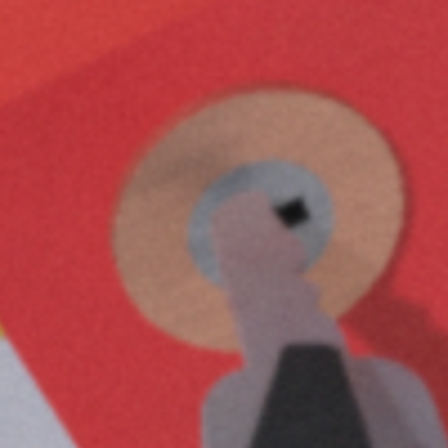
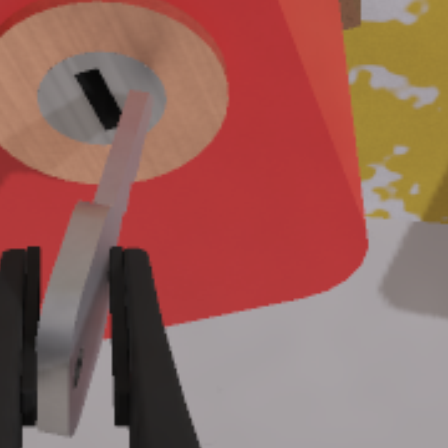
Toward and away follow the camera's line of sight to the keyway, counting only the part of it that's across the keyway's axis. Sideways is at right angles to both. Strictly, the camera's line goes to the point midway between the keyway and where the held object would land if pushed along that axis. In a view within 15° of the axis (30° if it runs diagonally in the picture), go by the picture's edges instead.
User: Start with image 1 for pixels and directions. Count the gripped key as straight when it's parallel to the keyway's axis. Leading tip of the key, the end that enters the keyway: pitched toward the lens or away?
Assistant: Toward the lens
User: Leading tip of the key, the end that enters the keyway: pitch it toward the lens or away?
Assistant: Away
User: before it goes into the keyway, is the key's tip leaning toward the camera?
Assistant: yes
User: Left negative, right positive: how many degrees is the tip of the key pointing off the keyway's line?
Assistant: 7°
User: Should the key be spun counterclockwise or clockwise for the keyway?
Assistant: Counterclockwise
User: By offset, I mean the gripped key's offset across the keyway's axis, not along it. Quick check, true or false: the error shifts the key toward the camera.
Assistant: True
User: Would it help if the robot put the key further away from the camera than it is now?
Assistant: Yes
